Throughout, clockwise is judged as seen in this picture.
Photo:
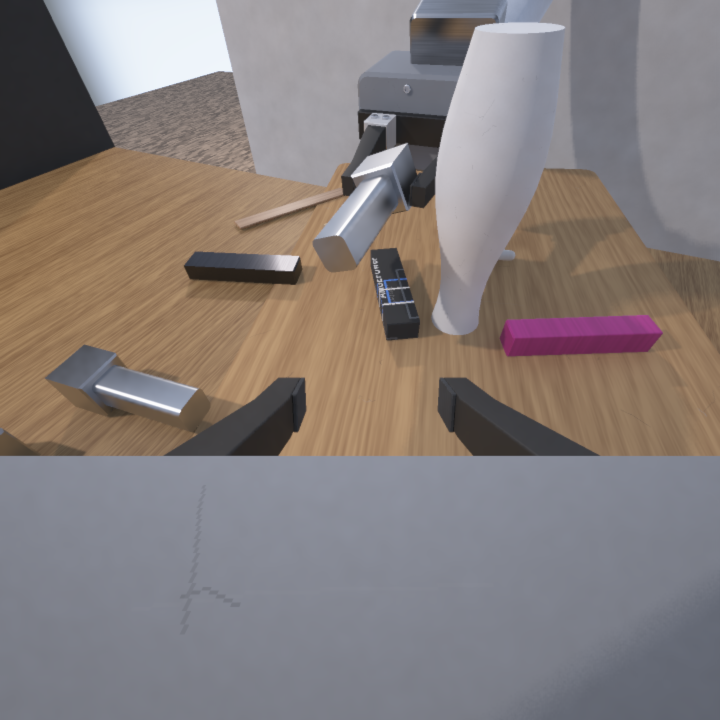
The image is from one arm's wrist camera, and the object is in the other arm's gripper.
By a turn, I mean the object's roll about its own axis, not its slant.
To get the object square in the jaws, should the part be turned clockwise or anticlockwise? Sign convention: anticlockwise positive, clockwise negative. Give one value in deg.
-22

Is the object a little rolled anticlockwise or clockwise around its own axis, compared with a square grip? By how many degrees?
anticlockwise, 22 degrees
